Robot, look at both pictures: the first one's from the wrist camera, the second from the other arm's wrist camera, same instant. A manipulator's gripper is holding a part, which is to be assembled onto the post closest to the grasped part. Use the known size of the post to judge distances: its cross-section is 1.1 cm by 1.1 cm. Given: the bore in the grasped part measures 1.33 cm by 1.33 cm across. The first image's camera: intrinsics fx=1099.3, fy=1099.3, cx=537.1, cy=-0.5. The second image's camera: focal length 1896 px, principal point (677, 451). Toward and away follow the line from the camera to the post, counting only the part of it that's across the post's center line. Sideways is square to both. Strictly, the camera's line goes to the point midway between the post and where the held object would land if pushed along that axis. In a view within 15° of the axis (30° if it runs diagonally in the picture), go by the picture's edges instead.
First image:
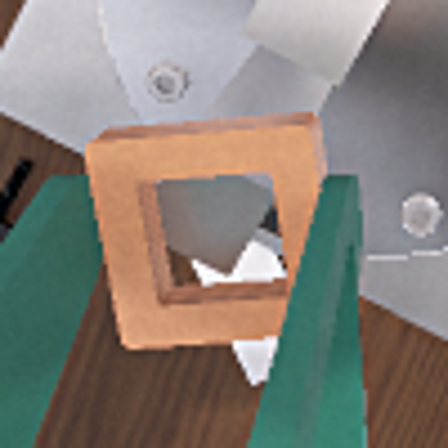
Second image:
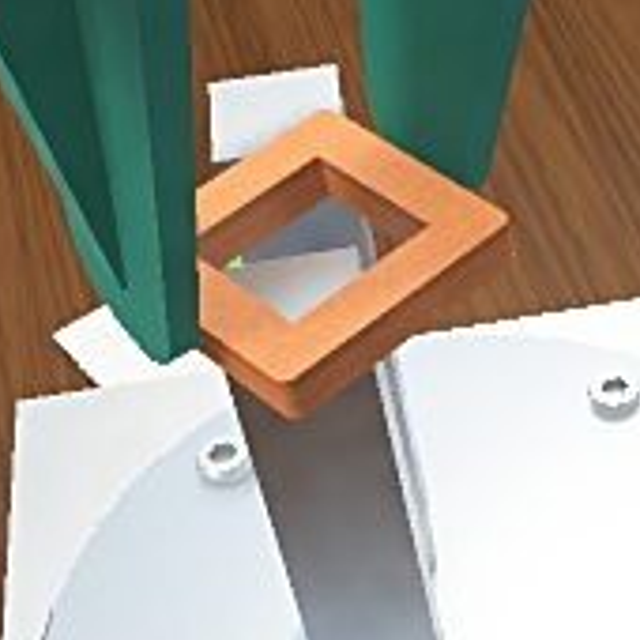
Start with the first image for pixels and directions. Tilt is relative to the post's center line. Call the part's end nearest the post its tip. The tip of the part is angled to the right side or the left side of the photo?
It is angled to the right side.
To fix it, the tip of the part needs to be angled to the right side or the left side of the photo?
It needs to be angled to the left side.
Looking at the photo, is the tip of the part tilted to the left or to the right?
To the right.
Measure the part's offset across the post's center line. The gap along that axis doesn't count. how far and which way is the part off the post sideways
2.4 mm right
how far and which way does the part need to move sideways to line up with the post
2.4 mm left
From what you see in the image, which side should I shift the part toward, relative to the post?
The left
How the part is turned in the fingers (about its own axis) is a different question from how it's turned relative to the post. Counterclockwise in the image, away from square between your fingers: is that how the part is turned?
Yes
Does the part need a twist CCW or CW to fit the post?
It needs a 36° twist CW.
